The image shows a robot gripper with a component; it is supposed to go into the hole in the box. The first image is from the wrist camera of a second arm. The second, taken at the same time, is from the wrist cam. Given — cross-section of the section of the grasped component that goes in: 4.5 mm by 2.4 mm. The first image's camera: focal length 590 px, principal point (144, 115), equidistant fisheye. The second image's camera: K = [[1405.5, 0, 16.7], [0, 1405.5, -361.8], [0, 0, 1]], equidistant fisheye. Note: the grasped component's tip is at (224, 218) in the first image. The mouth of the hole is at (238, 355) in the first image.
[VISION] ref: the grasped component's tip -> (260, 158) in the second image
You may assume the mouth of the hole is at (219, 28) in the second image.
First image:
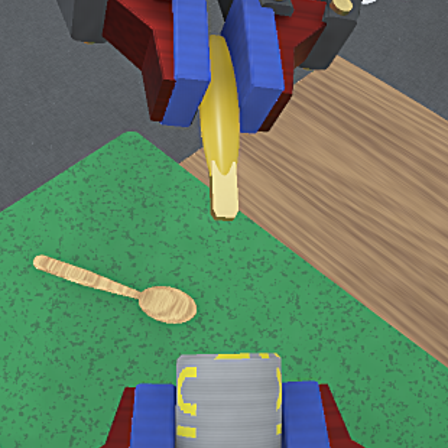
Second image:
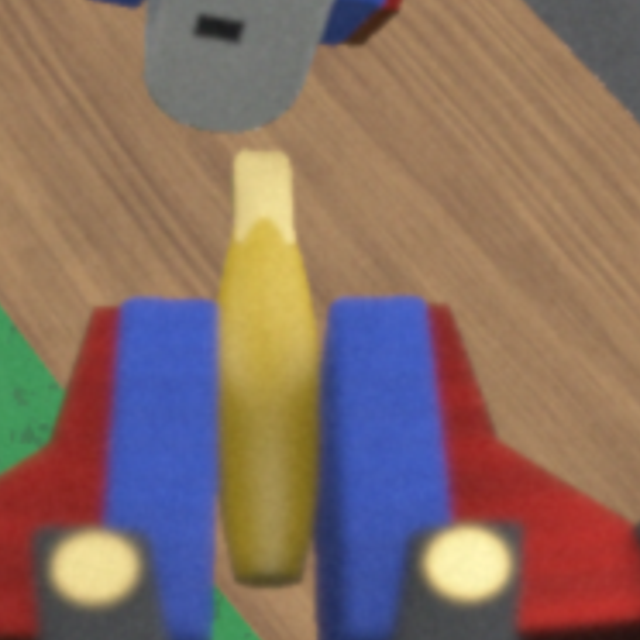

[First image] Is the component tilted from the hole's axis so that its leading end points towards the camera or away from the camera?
Towards
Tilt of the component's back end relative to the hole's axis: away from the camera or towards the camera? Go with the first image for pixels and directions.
Away
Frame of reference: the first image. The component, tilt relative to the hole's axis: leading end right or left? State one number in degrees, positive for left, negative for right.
-1
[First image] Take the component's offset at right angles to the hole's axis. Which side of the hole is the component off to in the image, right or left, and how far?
Left, 2.2 mm
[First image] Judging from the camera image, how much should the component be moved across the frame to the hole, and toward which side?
2.2 mm toward the right
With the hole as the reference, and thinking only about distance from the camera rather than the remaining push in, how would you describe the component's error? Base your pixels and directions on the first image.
Closer to the camera than the target
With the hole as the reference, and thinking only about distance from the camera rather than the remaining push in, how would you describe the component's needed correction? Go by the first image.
Further from the camera
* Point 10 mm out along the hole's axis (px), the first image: (238, 297)
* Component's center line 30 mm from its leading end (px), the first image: (217, 76)
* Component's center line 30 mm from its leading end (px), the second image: (267, 460)
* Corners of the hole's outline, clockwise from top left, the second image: (198, 12), (246, 21), (239, 44), (191, 35)
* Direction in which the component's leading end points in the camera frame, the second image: [0.11, -0.41, 0.90]
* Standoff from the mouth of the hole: 23.3 mm
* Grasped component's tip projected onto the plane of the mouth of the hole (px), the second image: (248, 12)
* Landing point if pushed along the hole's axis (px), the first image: (225, 355)
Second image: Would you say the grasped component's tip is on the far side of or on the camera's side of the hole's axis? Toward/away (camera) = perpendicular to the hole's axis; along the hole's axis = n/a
Camera's side
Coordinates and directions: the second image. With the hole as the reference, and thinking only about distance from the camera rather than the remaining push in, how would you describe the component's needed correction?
Further from the camera
